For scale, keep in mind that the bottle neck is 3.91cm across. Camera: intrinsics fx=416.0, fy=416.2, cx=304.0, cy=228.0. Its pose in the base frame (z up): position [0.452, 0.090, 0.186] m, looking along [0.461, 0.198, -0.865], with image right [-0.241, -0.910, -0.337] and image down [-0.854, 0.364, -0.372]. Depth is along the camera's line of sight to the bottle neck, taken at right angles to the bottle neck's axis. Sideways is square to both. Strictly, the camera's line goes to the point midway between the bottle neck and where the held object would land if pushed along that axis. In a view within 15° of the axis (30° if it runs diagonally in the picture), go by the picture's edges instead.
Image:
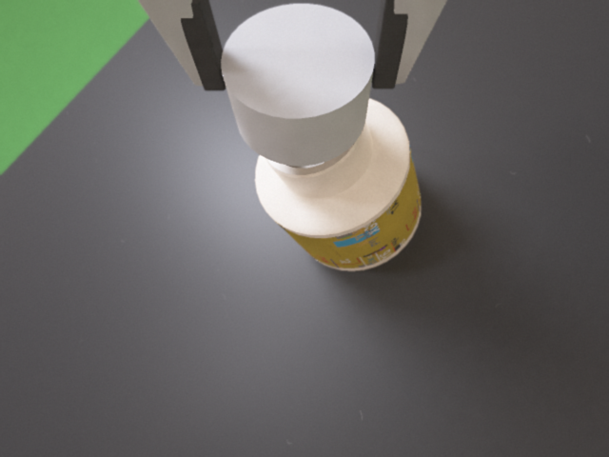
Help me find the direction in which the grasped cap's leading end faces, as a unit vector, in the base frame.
[0.06, 0.29, -0.95]
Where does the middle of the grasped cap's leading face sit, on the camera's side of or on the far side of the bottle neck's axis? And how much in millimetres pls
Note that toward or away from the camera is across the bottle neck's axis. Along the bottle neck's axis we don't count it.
far side, 0.5 mm
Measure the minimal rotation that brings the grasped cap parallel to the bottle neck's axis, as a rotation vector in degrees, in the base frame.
[-17, 4, 0]
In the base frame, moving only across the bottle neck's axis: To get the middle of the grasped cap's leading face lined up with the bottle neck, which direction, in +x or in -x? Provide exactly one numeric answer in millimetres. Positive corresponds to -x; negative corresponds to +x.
0.5
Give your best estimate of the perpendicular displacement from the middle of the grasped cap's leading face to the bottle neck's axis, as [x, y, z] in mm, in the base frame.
[-0.5, 0.3, 0.0]
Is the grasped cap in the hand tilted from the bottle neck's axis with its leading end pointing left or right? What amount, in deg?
left, 16°
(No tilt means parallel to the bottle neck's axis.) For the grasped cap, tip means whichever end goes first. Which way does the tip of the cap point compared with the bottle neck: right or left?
Left
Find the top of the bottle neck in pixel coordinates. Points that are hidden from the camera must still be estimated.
(309, 129)
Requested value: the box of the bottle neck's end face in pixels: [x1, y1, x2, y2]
[262, 86, 360, 175]
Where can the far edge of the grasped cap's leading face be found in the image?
(278, 66)
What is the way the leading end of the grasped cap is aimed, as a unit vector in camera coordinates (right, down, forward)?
[0.04, 0.41, 0.91]
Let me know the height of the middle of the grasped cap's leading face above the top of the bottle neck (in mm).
9.5 mm
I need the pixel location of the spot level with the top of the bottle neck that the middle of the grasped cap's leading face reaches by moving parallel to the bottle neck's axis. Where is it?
(310, 127)
